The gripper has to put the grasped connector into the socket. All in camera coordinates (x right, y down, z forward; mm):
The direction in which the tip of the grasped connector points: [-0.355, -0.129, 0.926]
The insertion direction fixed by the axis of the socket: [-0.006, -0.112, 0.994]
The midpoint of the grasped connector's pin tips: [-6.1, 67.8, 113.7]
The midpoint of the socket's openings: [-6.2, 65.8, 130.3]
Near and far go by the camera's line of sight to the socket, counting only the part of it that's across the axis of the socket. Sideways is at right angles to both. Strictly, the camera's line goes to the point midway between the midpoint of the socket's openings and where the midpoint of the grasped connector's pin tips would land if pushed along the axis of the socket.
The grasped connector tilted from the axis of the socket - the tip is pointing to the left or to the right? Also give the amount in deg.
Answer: Left, 21°
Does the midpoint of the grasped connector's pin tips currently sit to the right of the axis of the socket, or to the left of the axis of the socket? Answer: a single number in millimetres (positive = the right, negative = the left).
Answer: 0.0
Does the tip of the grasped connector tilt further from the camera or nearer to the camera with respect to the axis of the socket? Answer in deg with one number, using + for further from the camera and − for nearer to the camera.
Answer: 0
